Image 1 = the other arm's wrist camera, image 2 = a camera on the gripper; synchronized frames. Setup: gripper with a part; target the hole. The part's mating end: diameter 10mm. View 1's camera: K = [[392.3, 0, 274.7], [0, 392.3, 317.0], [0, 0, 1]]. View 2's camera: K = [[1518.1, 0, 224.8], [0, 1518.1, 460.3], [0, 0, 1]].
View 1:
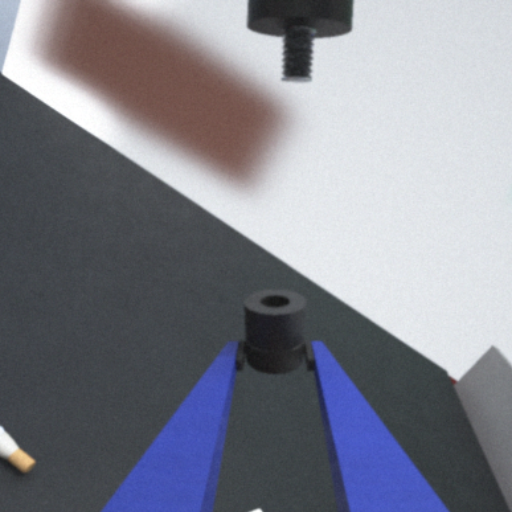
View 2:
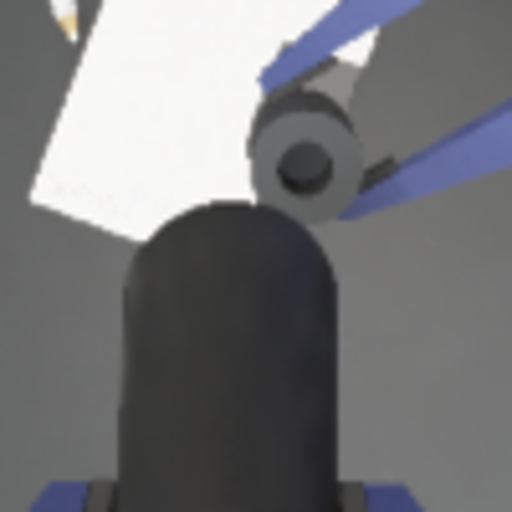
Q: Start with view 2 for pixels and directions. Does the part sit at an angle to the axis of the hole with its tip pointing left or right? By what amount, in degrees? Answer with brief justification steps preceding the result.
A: Tip at [231, 281]
50 mm back along its center line: [228, 393]
If it were straight, that would be at [231, 407]
The difference has a component of 2.4 px left
At about 8.41 px/mm, that's 2.4 / 8.41 = 0.3 mm
Its back end leans asin(0.3 / 50) = 0° that way
Final answer: 0 degrees
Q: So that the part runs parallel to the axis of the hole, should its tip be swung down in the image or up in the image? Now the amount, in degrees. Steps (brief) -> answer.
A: Tip at [231, 281]
50 mm back along its center line: [228, 393]
If it were straight, that would be at [231, 407]
The difference has a component of 14.2 px up in the image
At about 7.82 px/mm, that's 14.2 / 7.82 = 1.8 mm
Its back end leans asin(1.8 / 50) = 2° that way, so its tip points down in the image
Final answer: 2 degrees up
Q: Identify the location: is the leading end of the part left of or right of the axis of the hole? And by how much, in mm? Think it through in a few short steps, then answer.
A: Tip at [231, 281], hole at [305, 169]
Gap along the axis ≈ 67.9 mm
Pushed straight in, it lands at [231, 174]
Its miss has a component of 74.3 px left
Scale that way ≈ 5.27 px/mm
Offset = 74.3 / 5.27 = 14.1 mm
Final answer: 14.1 mm left
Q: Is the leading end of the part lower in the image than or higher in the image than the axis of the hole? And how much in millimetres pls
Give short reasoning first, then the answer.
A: Tip at [231, 281], hole at [305, 169]
Gap along the axis ≈ 67.9 mm
Pushed straight in, it lands at [231, 174]
Its miss has a component of 5.3 px down in the image
Scale that way ≈ 5.22 px/mm
Offset = 5.3 / 5.22 = 1.0 mm
Final answer: 1.0 mm lower
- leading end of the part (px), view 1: [296, 81]
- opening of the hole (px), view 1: [275, 301]
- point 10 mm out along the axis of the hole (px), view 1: [275, 274]
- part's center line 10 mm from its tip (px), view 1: [298, 41]
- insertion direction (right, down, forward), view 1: [0.00, 0.90, 0.44]
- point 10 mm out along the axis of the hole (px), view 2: [307, 182]
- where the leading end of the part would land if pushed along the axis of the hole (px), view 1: [292, 287]
